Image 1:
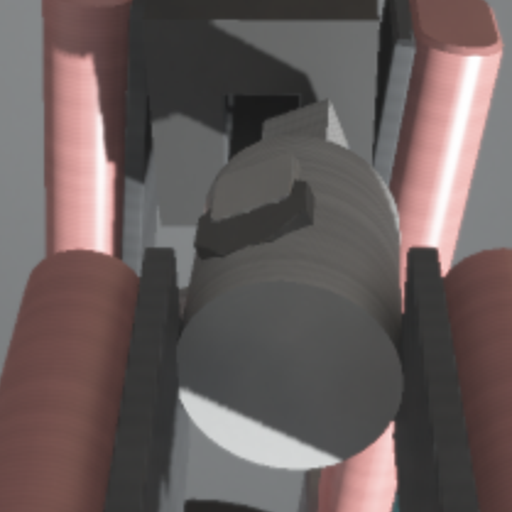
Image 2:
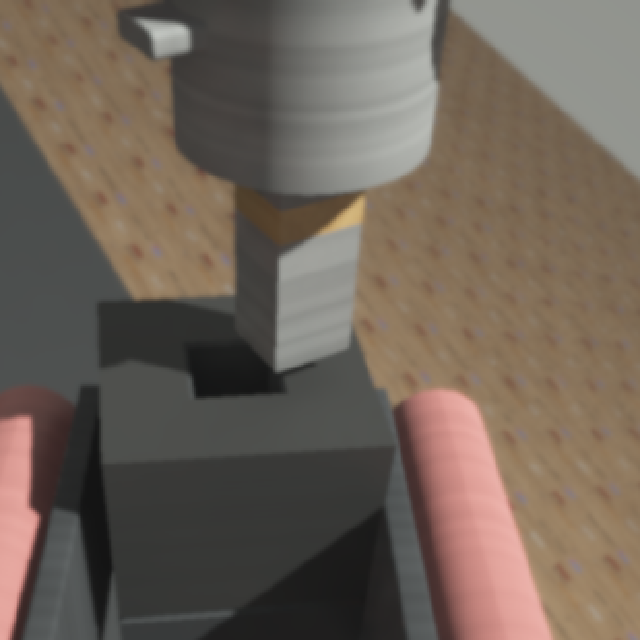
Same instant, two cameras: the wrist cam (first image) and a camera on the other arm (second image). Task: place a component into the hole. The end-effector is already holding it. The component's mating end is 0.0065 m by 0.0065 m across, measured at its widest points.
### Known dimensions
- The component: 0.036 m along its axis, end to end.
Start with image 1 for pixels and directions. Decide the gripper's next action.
Roll the component 22 degrees clockwise, as seen from its back end. Shift the component 5 mm left and 1 mm to the far side. Then push it straight in.
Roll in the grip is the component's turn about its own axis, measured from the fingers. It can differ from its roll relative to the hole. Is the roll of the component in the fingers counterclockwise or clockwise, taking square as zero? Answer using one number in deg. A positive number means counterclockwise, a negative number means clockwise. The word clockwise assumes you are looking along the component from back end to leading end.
22
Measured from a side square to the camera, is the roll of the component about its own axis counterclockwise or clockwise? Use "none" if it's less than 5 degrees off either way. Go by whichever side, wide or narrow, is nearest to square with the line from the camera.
counterclockwise
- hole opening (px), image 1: (262,130)
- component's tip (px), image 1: (309,138)
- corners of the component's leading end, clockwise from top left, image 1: (264,119), (329,96), (353,157), (290,178)
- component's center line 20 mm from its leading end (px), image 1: (299,256)
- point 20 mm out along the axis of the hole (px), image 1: (252,246)
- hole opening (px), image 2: (233,367)
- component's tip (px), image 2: (291,340)
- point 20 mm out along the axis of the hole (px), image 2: (239,106)
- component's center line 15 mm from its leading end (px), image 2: (299,149)
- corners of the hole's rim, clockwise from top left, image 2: (186,344), (270,340), (283,390), (194,396)
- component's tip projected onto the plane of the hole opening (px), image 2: (289,361)
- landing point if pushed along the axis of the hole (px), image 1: (309,128)
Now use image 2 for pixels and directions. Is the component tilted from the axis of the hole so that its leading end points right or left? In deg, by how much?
2 degrees right
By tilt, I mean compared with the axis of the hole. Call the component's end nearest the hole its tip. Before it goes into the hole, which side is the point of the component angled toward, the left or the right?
It's angled toward the right.
